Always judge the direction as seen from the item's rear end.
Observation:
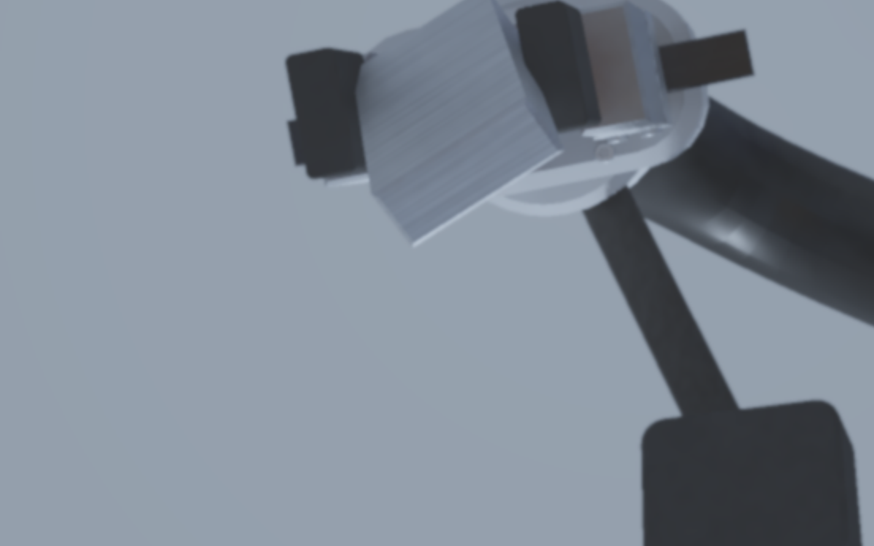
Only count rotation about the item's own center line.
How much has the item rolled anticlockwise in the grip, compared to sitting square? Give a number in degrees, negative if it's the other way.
-18.4
